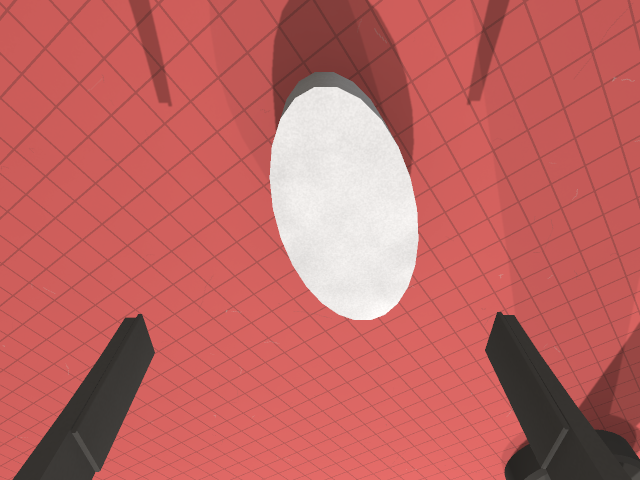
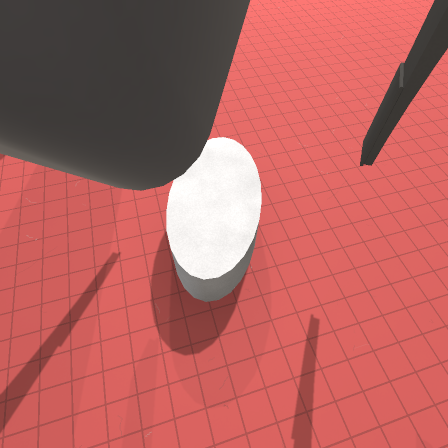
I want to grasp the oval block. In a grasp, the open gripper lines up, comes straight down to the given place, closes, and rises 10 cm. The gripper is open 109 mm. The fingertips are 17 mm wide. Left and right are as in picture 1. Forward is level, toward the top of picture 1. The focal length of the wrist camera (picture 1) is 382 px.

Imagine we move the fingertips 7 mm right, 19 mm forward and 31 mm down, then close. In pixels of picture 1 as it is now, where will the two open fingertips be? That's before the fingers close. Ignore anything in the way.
(188, 232) and (489, 230)

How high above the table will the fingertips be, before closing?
34 mm

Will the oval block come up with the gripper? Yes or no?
No

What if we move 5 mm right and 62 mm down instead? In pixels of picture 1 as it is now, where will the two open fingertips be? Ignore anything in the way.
(211, 233) and (450, 232)

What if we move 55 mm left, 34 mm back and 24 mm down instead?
(58, 349) and (318, 347)

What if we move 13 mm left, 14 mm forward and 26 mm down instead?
(130, 252) and (435, 250)

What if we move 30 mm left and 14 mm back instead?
(70, 363) and (392, 361)
